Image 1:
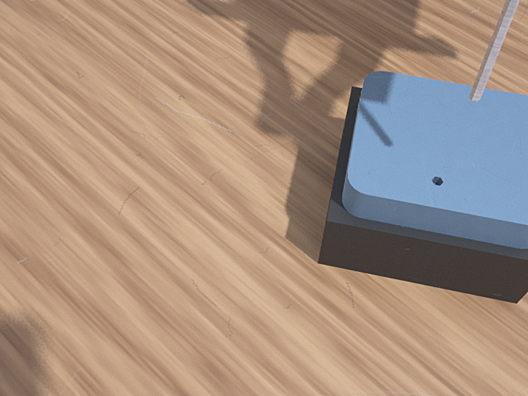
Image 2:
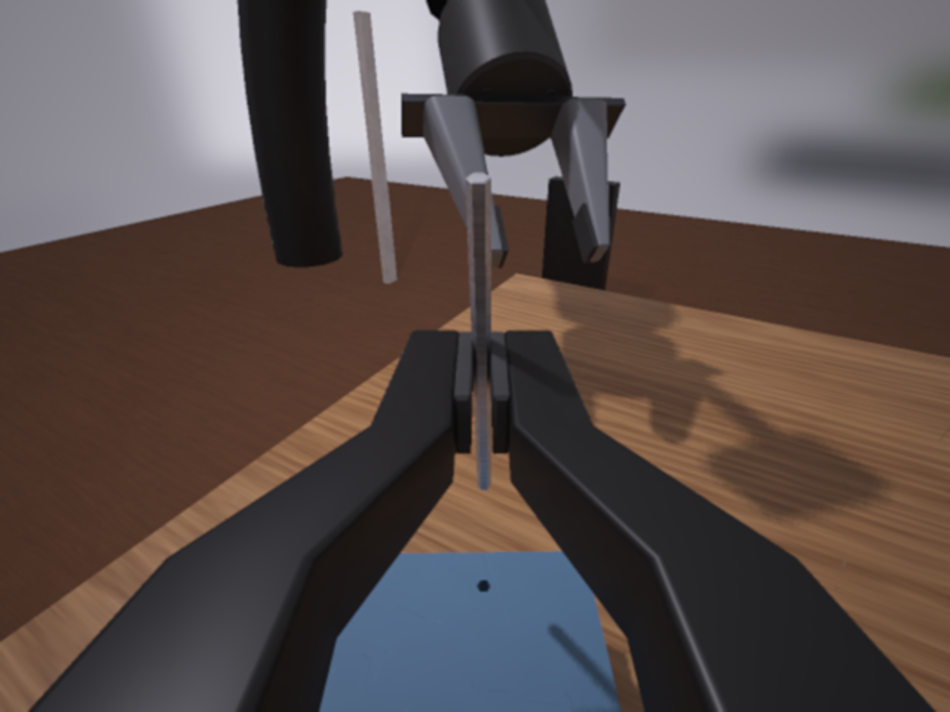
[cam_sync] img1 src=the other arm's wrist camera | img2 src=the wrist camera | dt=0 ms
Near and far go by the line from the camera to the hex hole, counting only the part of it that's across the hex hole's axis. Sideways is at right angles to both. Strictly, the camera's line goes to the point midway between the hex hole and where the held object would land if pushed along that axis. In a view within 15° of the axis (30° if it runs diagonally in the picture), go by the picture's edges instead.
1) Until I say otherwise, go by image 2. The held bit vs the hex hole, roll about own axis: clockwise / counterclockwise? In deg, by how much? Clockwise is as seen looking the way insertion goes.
Hard to tell from this view: probably between 18° clockwise and 13° counterclockwise. A closer look or another angle would help.
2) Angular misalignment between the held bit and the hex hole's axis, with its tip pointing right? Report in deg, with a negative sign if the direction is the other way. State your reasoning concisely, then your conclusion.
Tip at (484, 485)
50 mm back along its center line: (481, 326)
If it were straight, that would be at (484, 289)
The difference has a component of 3.4 px left
At about 5.77 px/mm, that's 3.4 / 5.77 = 0.6 mm
Its tail end leans asin(0.6 / 50) = 1° that way, so its tip points right
=> 1
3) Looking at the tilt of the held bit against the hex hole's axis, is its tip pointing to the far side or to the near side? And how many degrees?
14° to the far side
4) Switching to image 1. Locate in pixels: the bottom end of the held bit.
(474, 98)
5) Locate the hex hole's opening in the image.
(437, 181)
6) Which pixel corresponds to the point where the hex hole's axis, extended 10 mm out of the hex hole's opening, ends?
(445, 164)
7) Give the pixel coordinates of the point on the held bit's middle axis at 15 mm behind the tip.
(492, 52)
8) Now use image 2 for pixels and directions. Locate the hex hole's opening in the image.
(483, 586)
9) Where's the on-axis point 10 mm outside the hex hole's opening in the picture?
(483, 563)
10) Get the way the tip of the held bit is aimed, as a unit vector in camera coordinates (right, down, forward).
[0.01, 0.71, 0.70]
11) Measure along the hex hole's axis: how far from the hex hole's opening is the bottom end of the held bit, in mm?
40.8 mm
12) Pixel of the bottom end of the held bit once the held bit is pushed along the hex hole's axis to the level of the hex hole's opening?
(483, 588)
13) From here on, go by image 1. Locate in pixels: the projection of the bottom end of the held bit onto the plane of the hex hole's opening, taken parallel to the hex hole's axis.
(437, 179)
